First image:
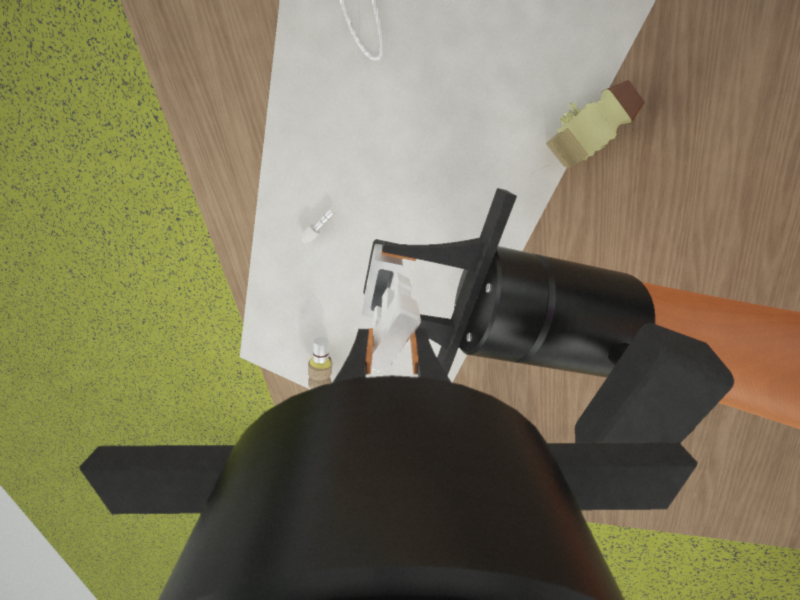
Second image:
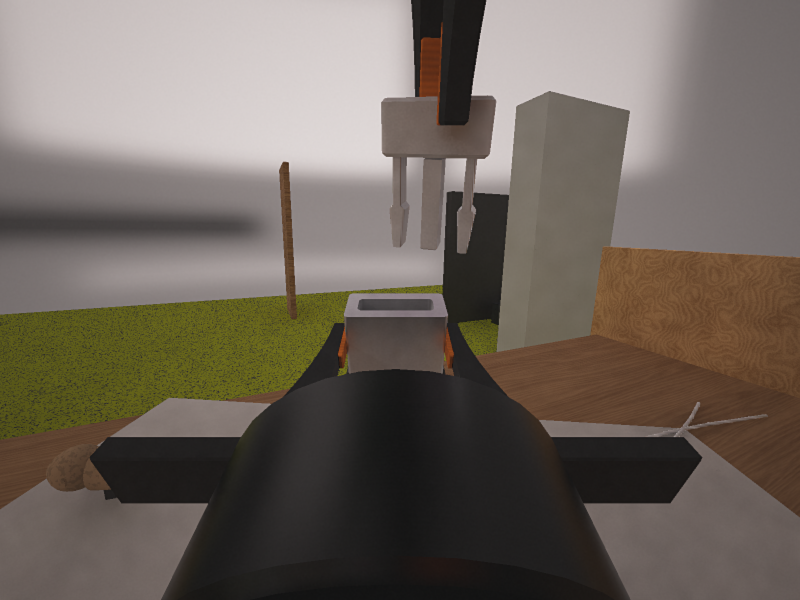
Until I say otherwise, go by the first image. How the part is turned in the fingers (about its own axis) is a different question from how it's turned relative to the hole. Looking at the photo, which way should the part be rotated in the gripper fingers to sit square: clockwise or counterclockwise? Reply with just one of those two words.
counterclockwise
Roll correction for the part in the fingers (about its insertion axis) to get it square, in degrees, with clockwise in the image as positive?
-28°
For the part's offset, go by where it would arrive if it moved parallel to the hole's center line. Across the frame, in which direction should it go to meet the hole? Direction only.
left
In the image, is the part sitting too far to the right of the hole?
Yes
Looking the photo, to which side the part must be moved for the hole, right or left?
Left
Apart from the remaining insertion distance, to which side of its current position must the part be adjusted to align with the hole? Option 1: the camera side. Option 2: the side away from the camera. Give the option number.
2
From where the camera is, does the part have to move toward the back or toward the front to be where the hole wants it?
back
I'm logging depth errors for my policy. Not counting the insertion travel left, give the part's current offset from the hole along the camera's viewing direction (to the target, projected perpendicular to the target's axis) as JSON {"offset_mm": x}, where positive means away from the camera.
{"offset_mm": -10.4}
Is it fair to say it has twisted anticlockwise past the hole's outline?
No
